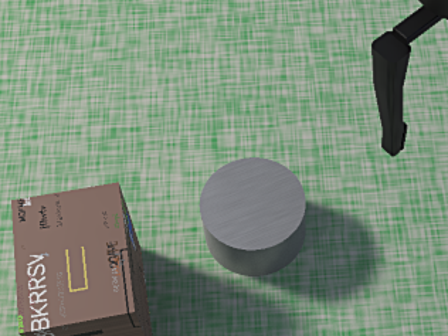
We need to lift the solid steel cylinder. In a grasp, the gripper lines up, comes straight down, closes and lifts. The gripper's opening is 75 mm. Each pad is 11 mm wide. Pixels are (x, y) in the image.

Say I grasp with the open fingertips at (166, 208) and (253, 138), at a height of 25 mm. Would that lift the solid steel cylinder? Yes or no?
No
